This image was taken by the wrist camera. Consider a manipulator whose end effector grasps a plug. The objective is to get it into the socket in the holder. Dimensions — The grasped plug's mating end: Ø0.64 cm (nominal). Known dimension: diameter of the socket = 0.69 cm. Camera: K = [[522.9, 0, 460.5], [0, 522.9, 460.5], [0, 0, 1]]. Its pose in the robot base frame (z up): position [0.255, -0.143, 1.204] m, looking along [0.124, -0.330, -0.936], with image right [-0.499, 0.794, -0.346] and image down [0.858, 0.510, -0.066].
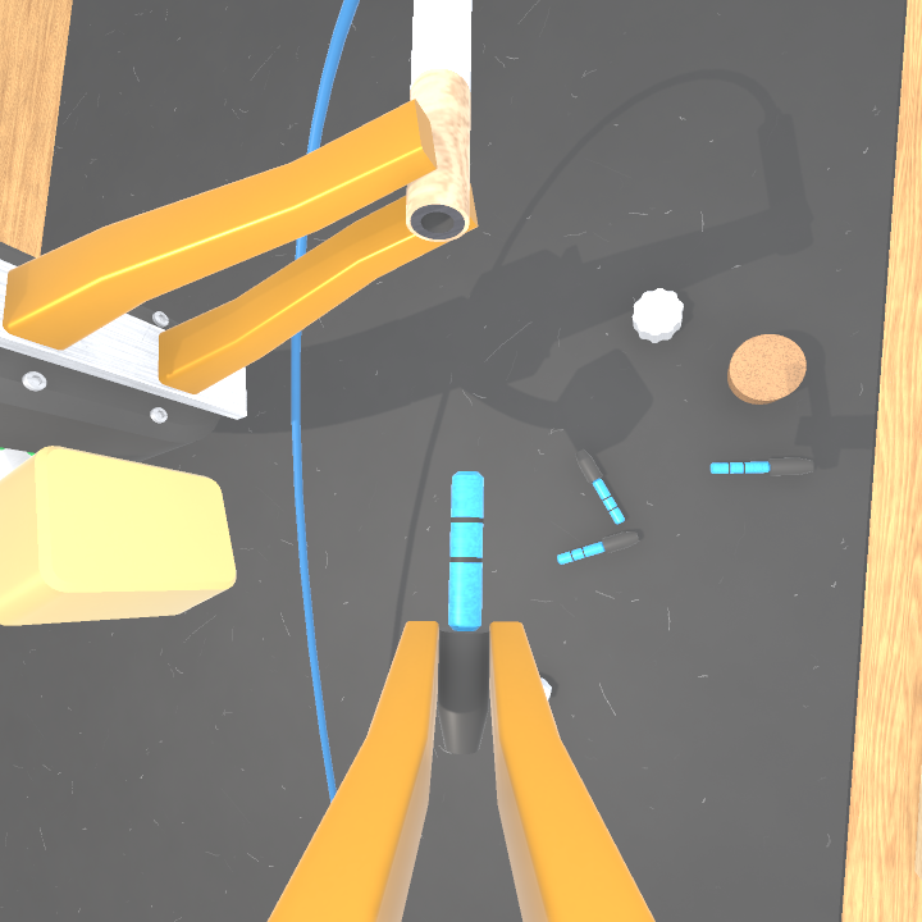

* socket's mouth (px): (437, 222)
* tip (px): (467, 472)
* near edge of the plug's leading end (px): (468, 470)
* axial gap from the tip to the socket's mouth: 51.3 mm
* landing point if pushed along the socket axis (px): (470, 240)

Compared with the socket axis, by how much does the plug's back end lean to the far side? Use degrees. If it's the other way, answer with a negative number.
1

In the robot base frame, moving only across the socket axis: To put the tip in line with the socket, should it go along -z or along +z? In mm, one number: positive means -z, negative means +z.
-8.0

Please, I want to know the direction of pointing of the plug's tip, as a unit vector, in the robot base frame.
[-0.83, -0.54, -0.11]

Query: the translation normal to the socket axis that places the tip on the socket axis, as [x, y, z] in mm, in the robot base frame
[1.6, -4.2, 8.0]

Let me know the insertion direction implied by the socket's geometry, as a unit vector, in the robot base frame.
[-0.82, -0.55, -0.12]

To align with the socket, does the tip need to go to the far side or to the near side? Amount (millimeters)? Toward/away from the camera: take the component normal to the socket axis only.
5.9 mm to the near side

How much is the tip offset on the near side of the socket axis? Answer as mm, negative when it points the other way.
-5.9
